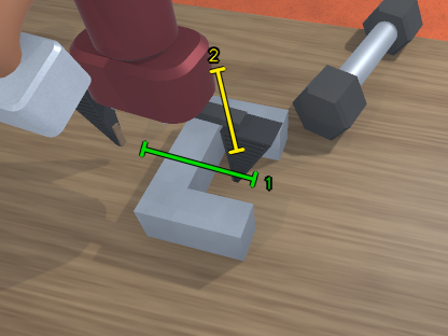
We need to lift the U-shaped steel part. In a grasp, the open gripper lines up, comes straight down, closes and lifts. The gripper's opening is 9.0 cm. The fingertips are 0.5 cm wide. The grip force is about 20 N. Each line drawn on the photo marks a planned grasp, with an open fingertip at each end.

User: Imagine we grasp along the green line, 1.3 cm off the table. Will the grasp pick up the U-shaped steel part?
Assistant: Yes.
